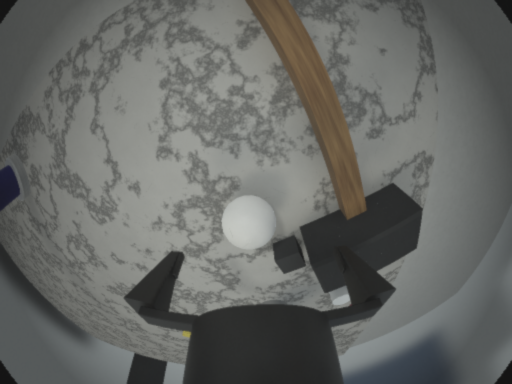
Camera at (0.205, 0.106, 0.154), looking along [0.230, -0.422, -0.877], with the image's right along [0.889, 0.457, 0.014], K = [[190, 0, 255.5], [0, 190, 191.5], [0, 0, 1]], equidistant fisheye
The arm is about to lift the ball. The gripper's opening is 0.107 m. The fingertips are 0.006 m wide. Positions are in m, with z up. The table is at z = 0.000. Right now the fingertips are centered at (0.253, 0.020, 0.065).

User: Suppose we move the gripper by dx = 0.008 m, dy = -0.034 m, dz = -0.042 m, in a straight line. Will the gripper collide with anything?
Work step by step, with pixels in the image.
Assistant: Path of the gripper's tip: (258, 254) to (248, 246)
Height above the table: 0.065 m to 0.023 m
After 0.025 m, a finger hits the mallet at (331, 256).
Answer: Yes.
